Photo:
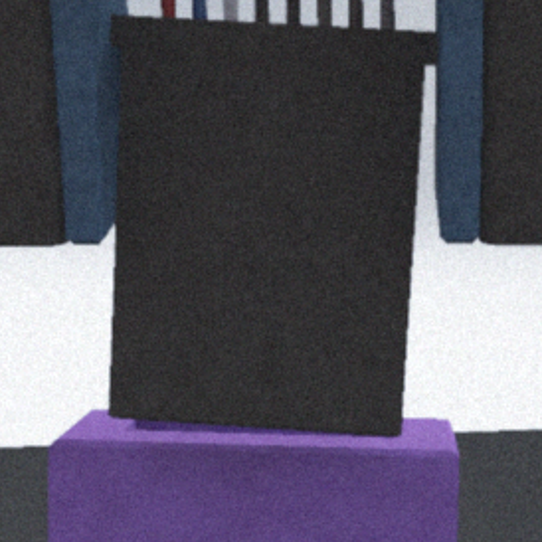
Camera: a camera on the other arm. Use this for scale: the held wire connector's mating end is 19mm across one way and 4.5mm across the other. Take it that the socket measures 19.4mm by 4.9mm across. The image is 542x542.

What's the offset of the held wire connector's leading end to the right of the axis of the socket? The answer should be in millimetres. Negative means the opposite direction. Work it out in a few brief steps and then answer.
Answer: Leading end at (256, 421), socket at (261, 427)
Gap along the axis ≈ 2.5 mm
Pushed straight in, it lands at (256, 459)
Its miss has a component of 4.4 px to the left
Scale that way ≈ 14.39 px/mm
Offset = 4.4 / 14.39 = 0.3 mm
Final answer: -0.3

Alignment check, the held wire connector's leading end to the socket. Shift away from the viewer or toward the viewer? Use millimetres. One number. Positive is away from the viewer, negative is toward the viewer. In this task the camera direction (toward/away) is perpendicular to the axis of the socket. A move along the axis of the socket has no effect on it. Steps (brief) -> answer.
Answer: Leading end at (256, 421), socket at (261, 427)
Gap along the axis ≈ 2.5 mm
Pushed straight in, it lands at (256, 459)
Its miss has a component of 31.6 px toward the viewer
Scale that way ≈ 2.7 px/mm
Offset = 31.6 / 2.7 = 11.7 mm
Final answer: 11.7

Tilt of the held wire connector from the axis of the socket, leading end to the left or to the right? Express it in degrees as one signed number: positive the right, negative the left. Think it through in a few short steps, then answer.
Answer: Leading end at (256, 421)
20 mm back along its center line: (273, 115)
If it were straight, that would be at (261, 115)
The difference has a component of 11.0 px to the right
At about 15.56 px/mm, that's 11.0 / 15.56 = 0.7 mm
Its tail end leans asin(0.7 / 20) = 2° that way, so its leading end points to the left
Final answer: -2

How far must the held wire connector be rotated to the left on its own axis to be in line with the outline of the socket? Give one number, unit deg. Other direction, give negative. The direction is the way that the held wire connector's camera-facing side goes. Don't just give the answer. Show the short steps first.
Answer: Across its leading end, its midline runs from (113, 412) to (401, 431)
Matched to the socket, that would run from (113, 412) to (401, 431)
So it's rolled about 0°
Final answer: 0

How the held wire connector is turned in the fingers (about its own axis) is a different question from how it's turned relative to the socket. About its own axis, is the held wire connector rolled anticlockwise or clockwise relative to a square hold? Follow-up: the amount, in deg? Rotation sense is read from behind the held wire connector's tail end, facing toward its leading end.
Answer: 0 deg

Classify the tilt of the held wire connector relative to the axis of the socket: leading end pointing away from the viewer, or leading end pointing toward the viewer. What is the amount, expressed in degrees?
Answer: away, 2 deg

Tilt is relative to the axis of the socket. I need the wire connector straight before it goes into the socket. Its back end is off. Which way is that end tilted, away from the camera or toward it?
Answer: Toward the camera.

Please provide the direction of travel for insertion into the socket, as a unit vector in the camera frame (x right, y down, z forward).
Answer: [-0.02, 1.00, 0.08]

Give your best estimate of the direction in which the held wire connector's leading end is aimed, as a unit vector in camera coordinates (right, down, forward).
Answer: [-0.06, 0.99, 0.12]

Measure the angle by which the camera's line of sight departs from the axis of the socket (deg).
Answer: 80 deg

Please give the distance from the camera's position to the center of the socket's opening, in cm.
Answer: 11.2 cm
